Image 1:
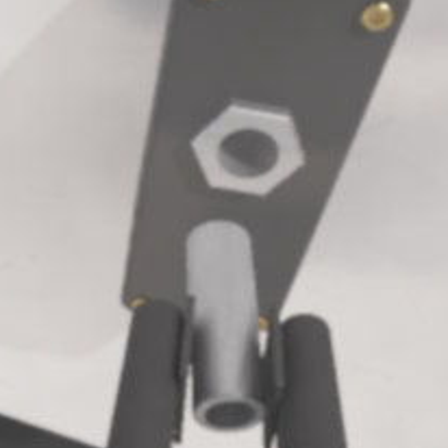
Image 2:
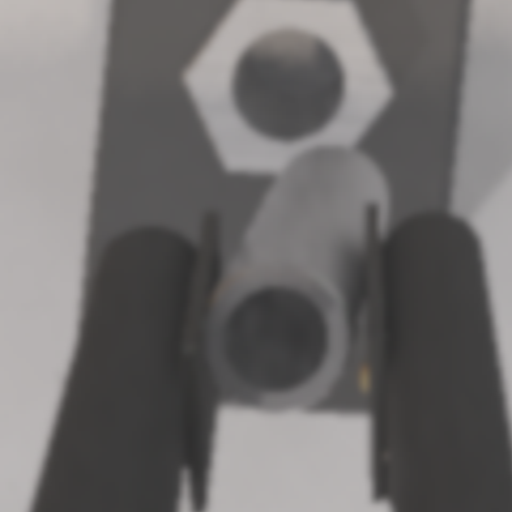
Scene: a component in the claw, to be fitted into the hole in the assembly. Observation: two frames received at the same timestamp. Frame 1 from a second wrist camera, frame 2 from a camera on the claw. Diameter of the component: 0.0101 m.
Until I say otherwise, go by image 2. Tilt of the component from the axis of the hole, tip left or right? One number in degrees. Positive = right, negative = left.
4

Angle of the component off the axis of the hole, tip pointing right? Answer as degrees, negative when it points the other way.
4

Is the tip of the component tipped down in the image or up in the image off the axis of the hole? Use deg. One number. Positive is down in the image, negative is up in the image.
2

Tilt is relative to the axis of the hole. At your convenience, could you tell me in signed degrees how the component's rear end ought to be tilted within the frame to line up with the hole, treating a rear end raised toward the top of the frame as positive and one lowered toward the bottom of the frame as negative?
-2°

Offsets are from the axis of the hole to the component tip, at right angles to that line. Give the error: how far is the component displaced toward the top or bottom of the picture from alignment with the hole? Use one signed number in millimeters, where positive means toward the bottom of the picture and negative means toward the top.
+4 mm

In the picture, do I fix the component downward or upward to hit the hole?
Fix it upward in the picture.

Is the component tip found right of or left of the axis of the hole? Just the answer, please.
right
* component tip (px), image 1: (218, 243)
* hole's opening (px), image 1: (247, 154)
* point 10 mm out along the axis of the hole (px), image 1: (248, 188)
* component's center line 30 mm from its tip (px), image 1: (229, 405)
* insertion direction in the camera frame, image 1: [0.05, -0.72, 0.70]
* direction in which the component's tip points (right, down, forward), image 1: [-0.02, -0.74, 0.67]
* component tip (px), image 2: (330, 202)
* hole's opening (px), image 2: (288, 85)
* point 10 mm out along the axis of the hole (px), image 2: (281, 109)
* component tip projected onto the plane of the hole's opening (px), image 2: (340, 118)
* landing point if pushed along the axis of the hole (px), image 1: (221, 136)
